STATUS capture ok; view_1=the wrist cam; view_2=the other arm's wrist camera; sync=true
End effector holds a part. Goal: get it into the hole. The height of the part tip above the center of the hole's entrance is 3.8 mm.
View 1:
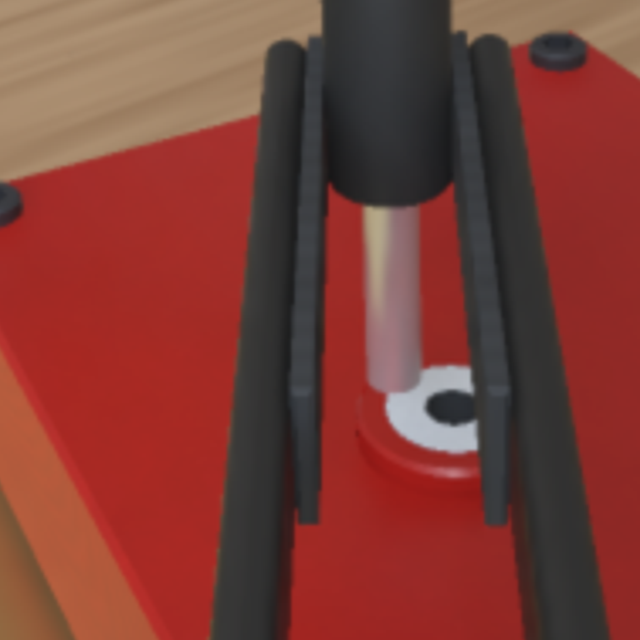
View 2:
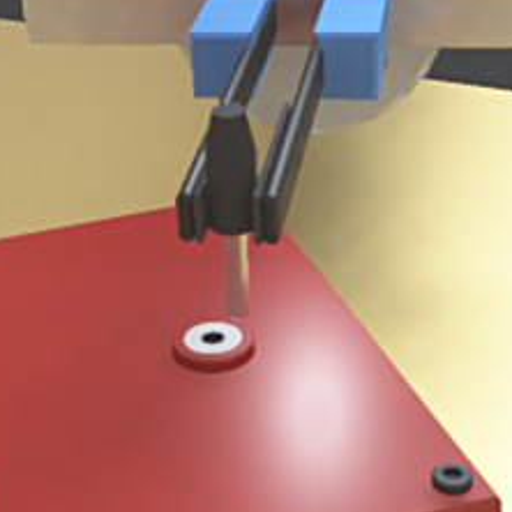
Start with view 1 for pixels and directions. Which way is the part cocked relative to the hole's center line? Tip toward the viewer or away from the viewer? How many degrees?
0°
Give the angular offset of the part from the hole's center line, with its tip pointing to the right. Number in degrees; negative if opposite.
0
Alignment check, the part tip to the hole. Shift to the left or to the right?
Right
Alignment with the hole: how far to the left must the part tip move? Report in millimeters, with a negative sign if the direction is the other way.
-4
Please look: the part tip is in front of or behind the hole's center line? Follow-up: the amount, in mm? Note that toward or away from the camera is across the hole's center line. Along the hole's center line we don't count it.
In front, 2 mm
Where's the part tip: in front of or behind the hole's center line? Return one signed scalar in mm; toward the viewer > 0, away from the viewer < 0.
2
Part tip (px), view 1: (394,383)
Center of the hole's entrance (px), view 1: (453,407)
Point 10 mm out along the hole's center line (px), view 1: (453,299)
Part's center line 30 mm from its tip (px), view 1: (386,20)
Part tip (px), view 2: (238,315)
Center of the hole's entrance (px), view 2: (213,338)
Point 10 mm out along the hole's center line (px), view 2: (209,288)
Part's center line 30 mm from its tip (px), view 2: (230,159)
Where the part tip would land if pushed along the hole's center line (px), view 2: (239,333)
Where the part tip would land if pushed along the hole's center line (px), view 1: (395,423)
